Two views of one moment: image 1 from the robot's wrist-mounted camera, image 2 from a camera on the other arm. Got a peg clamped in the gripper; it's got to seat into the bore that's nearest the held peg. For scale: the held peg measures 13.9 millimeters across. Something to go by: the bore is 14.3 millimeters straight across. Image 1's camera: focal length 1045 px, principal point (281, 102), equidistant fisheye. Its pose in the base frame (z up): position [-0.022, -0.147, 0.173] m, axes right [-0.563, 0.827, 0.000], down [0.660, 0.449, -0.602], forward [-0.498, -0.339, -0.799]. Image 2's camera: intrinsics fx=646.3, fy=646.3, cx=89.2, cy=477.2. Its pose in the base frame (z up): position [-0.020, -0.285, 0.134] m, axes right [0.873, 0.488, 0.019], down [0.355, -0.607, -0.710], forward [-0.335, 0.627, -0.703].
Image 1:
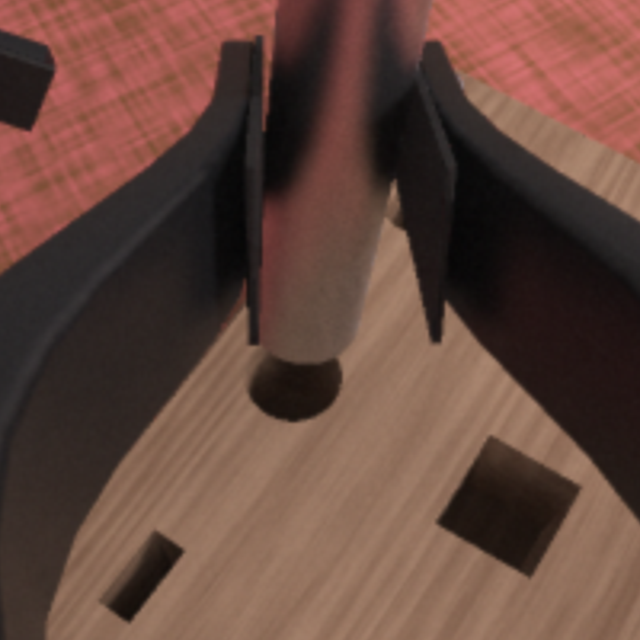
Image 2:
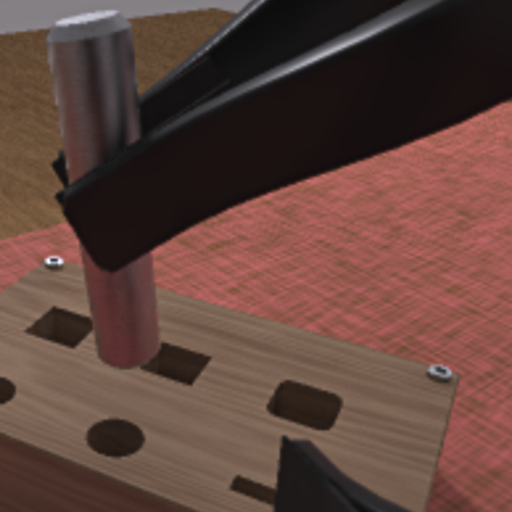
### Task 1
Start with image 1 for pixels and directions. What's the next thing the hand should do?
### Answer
Swing the peg's upper end 4° left and 10° closer to the camera, pivoting on its tip. Move the peg 1 mm left and 2 mm farther from the camera. Then slide it straight in.
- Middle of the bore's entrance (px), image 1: (293, 376)
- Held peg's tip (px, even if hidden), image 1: (302, 325)
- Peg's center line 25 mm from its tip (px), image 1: (323, 194)
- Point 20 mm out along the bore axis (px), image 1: (294, 318)
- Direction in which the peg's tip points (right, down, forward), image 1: [-0.08, 0.72, 0.69]
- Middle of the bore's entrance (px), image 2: (115, 437)
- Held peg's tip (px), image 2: (129, 356)
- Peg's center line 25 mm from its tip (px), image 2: (115, 245)
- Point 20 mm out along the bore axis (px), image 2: (119, 369)
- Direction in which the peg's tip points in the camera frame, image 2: [0.15, 0.74, 0.65]
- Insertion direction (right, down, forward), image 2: [-0.02, 0.71, 0.70]
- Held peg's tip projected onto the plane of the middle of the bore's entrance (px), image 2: (123, 434)
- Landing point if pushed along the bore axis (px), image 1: (299, 390)

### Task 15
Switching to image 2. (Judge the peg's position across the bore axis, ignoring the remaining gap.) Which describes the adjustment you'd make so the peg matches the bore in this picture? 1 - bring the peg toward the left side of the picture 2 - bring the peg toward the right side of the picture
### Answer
1

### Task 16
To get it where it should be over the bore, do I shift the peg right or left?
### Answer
left
